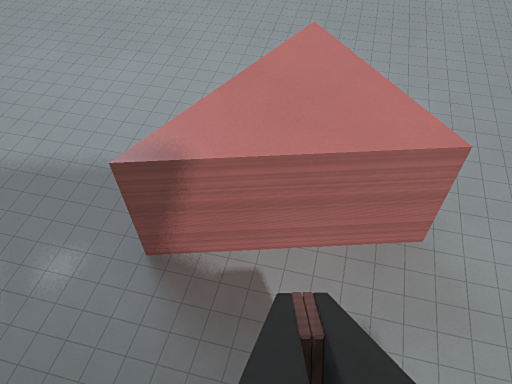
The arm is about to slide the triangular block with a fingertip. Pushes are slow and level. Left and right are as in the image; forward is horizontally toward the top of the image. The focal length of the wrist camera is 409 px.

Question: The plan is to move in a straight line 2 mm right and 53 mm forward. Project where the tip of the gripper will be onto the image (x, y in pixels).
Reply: (296, 158)

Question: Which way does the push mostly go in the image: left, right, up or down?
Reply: up

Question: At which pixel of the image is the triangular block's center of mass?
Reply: (296, 153)

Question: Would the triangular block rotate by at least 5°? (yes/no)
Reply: no
